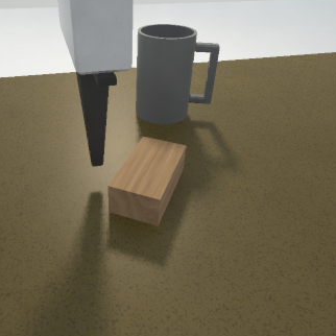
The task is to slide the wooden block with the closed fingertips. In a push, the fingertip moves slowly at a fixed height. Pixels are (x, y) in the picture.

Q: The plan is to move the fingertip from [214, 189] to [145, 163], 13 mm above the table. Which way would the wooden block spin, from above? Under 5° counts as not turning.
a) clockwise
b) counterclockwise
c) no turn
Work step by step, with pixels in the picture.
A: In the picture, it goes mostly left.
The center of mass is at [149, 176].
The push's line passes above the center of mass.
Pushing left, above the center of mass, turns it counterclockwise.
Answer: b
